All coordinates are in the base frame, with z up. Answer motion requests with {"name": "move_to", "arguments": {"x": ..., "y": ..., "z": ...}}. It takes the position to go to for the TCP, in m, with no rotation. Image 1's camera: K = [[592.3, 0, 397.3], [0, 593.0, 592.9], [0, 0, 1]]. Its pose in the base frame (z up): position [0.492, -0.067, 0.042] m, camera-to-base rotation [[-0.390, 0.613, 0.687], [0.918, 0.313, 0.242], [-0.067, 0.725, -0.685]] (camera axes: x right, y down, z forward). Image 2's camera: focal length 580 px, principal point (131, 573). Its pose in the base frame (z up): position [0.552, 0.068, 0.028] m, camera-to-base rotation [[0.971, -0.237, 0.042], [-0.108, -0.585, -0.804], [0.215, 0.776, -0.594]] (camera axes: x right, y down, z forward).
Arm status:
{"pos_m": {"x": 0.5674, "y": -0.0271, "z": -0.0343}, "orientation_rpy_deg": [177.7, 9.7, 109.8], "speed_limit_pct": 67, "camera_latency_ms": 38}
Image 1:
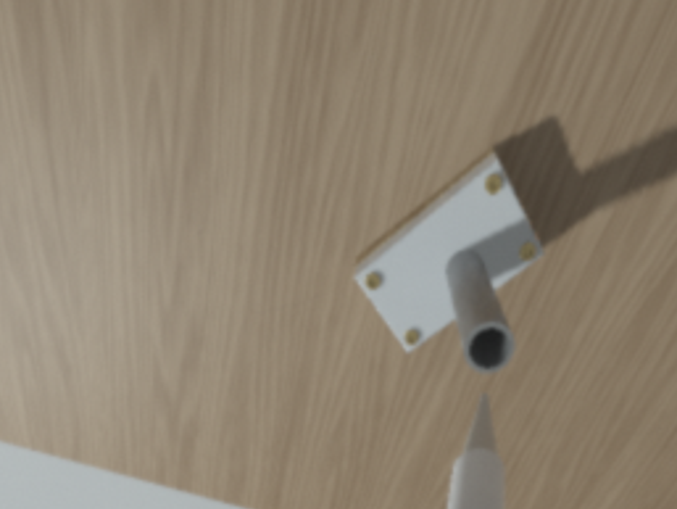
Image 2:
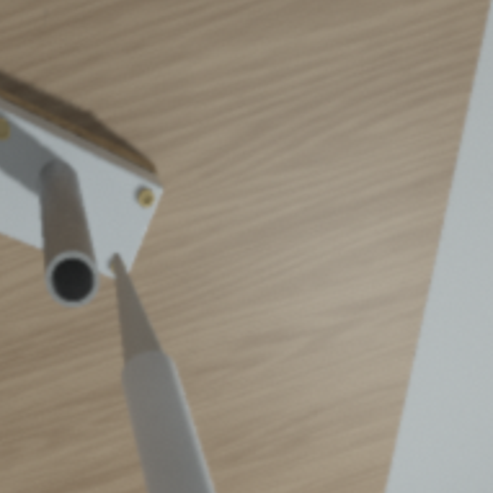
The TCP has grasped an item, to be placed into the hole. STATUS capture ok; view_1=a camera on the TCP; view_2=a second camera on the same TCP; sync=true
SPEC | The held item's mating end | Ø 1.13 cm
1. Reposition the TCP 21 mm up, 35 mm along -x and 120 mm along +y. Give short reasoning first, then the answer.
Now at {"x": 0.5674, "y": -0.0271, "z": -0.0343}
Move by {"x": -0.0350, "y": 0.1200, "z": 0.0210}
x: 0.5674 - 0.0350 = 0.5324
y: -0.0271 + 0.1200 = 0.0929
z: -0.0343 + 0.0210 = -0.0133
So: {"name": "move_to", "arguments": {"x": 0.5324, "y": 0.0929, "z": -0.0133}}

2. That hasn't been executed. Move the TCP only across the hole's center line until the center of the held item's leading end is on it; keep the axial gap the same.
{"name": "move_to", "arguments": {"x": 0.5538, "y": -0.0326, "z": -0.0351}}
